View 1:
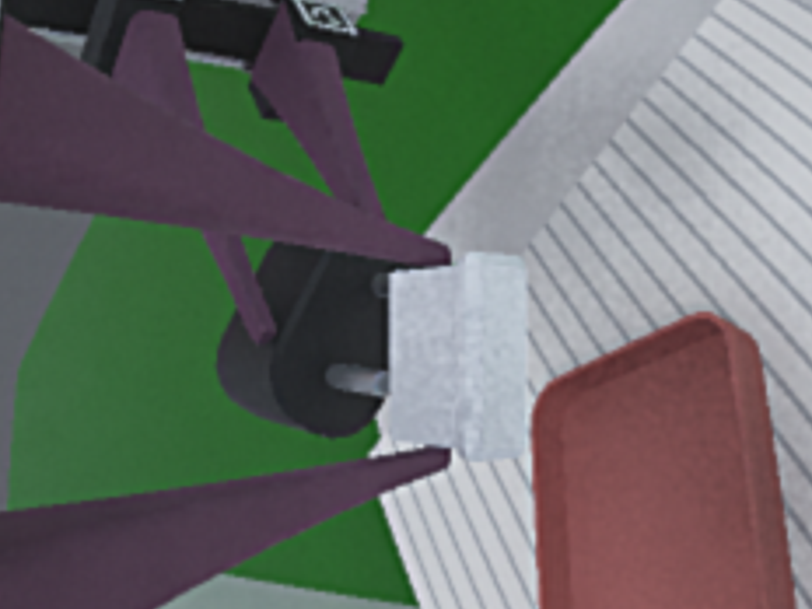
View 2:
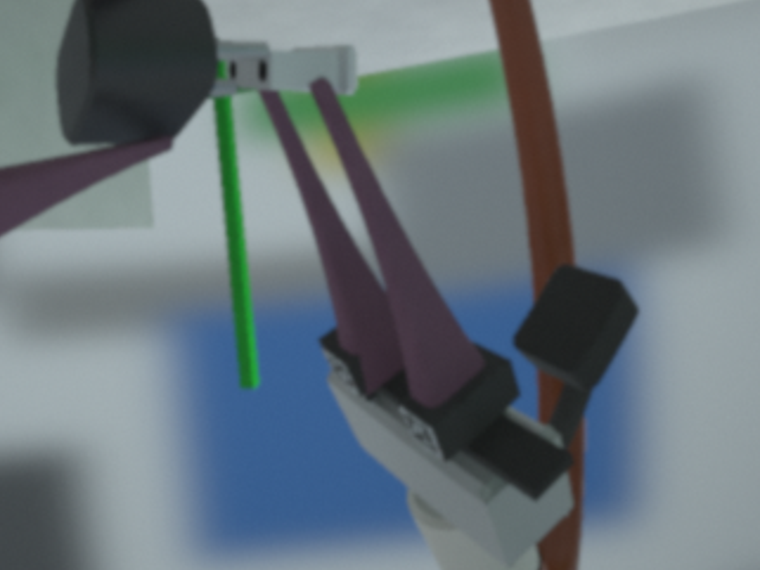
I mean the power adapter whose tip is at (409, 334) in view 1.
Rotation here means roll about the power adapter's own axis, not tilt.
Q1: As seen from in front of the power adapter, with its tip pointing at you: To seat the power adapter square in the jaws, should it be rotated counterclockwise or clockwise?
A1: Counterclockwise
